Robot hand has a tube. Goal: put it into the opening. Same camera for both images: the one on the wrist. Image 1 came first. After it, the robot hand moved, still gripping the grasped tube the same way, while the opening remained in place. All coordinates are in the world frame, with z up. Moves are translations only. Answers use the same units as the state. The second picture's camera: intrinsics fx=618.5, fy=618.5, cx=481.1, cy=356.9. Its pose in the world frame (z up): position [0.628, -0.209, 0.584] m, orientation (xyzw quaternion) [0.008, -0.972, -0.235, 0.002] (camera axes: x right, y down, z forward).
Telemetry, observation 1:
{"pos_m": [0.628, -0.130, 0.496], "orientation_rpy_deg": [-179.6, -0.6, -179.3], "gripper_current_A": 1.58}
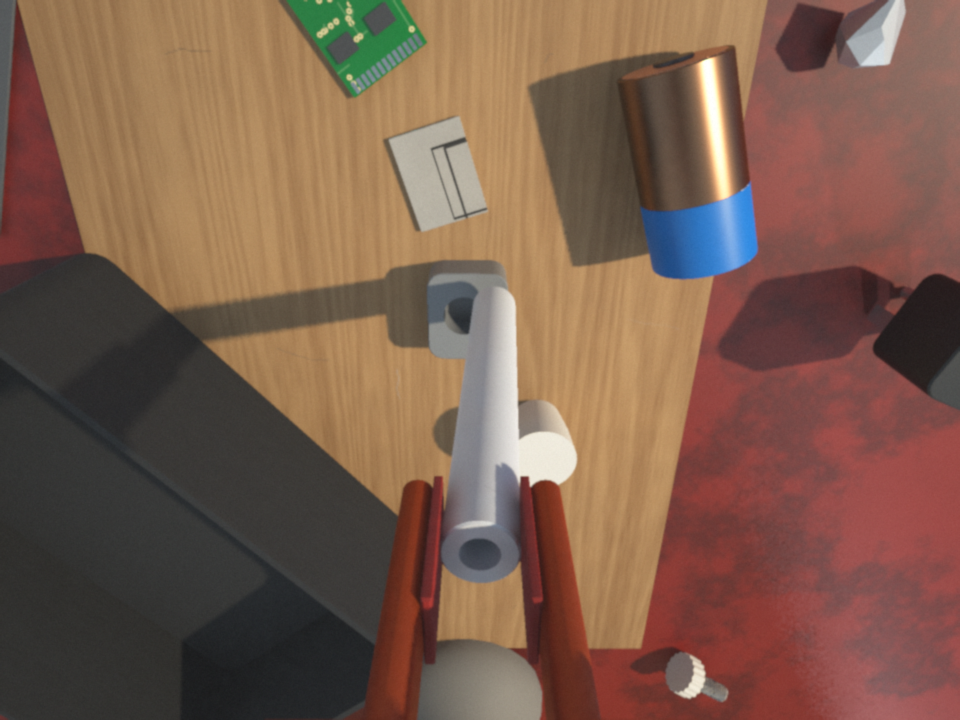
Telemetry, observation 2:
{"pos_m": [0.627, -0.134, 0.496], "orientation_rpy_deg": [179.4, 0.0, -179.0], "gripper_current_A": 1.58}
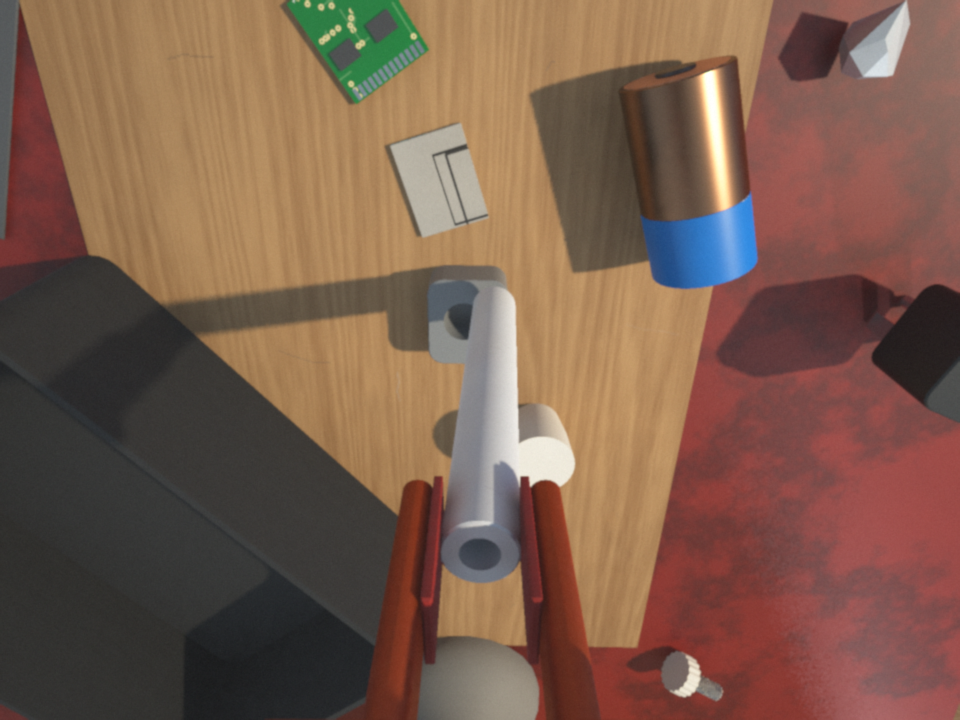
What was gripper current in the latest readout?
1.58 A
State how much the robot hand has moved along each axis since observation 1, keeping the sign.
[-0.001, -0.004, 0.000]
